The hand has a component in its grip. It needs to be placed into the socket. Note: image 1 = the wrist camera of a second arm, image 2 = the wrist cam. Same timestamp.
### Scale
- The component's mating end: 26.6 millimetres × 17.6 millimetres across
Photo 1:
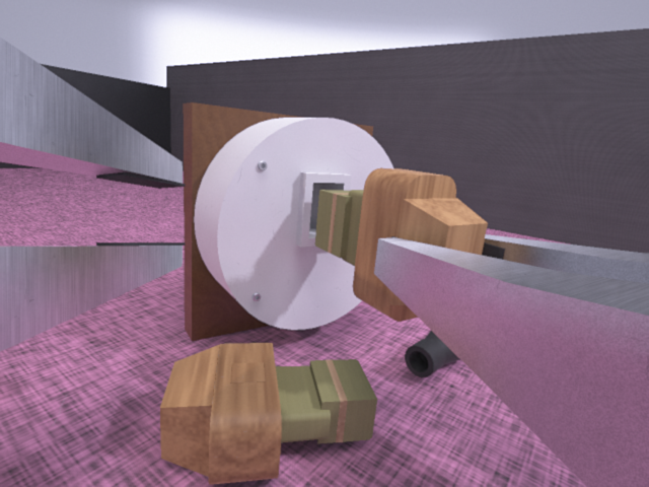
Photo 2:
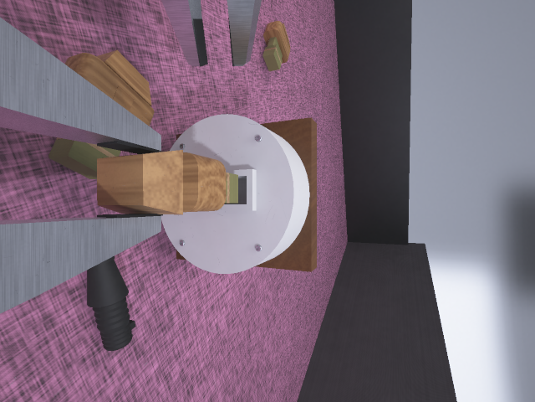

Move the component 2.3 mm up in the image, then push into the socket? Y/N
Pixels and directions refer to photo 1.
Yes. It's already straight, so go ahead.
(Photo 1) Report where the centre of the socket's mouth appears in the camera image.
[326, 210]
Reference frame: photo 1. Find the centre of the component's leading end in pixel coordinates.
[331, 217]
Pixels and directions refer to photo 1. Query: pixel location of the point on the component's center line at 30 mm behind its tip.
[372, 232]
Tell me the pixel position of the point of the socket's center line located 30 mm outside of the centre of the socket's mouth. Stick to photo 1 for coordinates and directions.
[365, 223]
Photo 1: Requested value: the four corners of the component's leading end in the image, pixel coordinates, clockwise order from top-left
[319, 190], [348, 191], [343, 241], [314, 243]
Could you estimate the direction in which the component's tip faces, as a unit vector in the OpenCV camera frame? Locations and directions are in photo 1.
[-0.55, -0.26, 0.79]
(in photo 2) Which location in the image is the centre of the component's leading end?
[221, 189]
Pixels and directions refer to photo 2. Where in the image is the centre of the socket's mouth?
[228, 190]
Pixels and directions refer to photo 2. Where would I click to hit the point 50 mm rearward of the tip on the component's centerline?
[163, 184]
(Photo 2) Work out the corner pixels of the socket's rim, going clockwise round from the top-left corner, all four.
[211, 177], [246, 175], [246, 204], [211, 204]
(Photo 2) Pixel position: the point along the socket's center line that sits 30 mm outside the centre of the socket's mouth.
[200, 187]
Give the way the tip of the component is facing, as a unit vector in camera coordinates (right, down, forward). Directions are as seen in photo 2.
[0.41, 0.00, 0.91]
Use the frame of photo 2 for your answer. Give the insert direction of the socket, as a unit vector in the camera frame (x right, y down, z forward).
[0.40, 0.00, 0.91]
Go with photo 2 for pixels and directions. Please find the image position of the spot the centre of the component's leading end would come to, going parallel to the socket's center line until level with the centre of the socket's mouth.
[225, 189]
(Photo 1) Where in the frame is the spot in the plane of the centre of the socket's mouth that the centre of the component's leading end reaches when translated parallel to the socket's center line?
[325, 215]
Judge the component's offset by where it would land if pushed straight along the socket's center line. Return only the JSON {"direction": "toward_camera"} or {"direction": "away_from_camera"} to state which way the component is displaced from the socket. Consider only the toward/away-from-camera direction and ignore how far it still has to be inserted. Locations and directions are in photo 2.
{"direction": "away_from_camera"}
